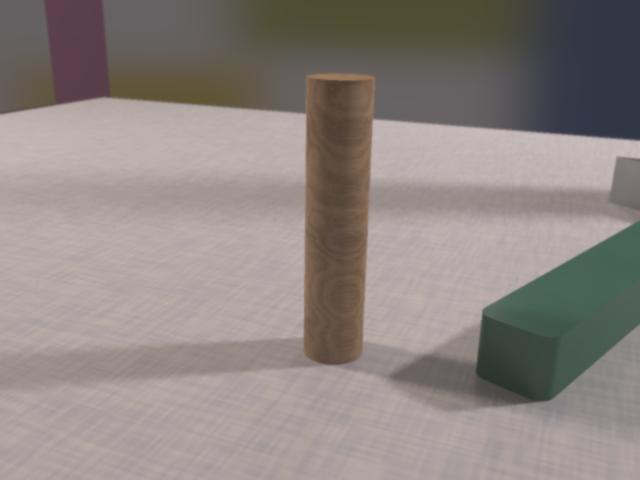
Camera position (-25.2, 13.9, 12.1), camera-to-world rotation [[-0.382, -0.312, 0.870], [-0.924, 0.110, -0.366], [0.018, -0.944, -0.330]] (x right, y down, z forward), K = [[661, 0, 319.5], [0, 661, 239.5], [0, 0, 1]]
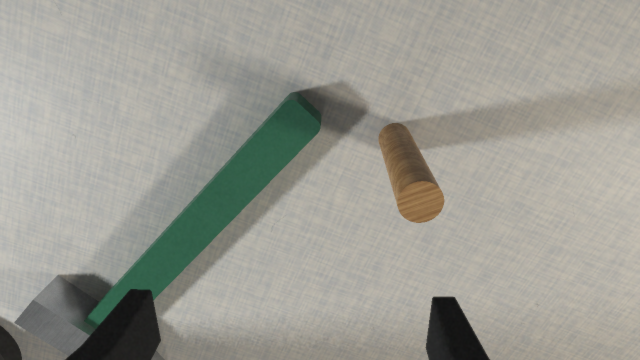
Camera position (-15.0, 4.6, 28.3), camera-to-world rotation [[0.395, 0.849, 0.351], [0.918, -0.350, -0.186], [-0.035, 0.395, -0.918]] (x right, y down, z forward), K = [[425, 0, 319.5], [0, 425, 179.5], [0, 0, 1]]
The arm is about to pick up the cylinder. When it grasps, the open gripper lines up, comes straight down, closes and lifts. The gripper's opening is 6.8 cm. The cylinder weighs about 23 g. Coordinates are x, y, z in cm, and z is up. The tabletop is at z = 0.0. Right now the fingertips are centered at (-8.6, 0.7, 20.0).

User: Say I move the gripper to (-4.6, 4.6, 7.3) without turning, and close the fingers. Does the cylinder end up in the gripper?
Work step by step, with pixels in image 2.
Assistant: Open fingertips: (346, 189) and (472, 191)
Their height above the table: 7.3 cm
Way in: clear.
The fingers overlap it by 2.6 cm from their tips.
Width at the pads: 2.1 cm
Once gripped, the pads press on it head-on.
Weight: about 23 g
Center of mass: (405, 164), 0.6 cm horizontally from the middle of where it's gripped
The pads can hold that.
Answer: Yes

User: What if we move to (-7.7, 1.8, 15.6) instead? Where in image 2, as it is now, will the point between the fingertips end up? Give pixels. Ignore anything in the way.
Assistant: (343, 241)

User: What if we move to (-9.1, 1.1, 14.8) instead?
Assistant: (308, 204)

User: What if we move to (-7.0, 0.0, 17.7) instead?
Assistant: (299, 311)

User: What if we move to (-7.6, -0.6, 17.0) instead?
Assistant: (275, 290)

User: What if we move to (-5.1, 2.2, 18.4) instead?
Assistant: (386, 353)

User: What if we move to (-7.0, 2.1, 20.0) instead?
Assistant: (363, 351)

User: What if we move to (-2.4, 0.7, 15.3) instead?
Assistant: (367, 351)
